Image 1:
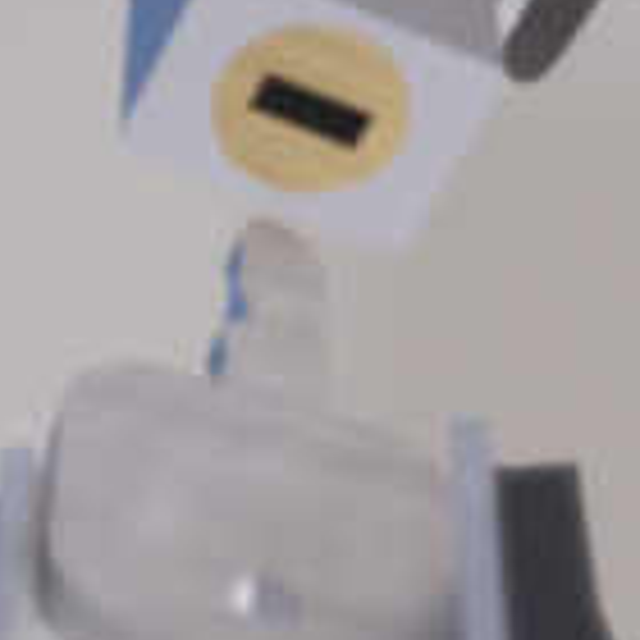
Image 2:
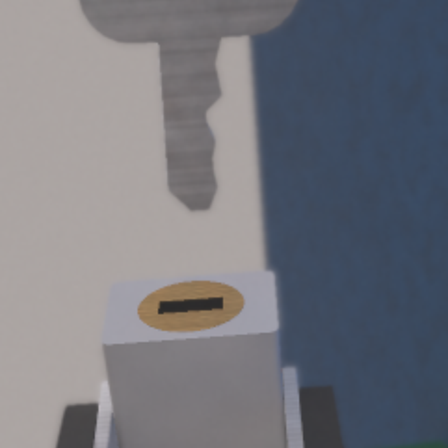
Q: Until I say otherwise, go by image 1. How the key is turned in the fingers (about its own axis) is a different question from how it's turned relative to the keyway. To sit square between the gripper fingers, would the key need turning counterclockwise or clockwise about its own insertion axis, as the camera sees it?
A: Counterclockwise

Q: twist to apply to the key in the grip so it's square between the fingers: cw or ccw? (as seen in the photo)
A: ccw

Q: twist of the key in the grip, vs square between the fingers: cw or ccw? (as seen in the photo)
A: cw

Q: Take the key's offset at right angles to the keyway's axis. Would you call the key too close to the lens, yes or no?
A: No

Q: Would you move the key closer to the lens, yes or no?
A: Yes

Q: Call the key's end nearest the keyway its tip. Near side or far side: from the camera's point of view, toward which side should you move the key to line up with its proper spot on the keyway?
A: Near side

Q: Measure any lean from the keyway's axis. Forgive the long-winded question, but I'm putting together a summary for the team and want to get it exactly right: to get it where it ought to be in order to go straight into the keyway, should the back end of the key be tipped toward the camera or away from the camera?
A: Away

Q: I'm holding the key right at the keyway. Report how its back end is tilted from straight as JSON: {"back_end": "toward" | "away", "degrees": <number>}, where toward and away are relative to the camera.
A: {"back_end": "toward", "degrees": 6}

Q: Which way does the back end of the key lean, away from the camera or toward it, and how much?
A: Toward the camera, 6 degrees.

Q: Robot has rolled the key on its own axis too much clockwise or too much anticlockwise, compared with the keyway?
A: anticlockwise

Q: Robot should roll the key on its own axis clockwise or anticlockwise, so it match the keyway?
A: clockwise

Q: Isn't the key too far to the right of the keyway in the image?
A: No

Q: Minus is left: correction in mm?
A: 3.2 mm

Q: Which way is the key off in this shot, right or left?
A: It's off to the left.
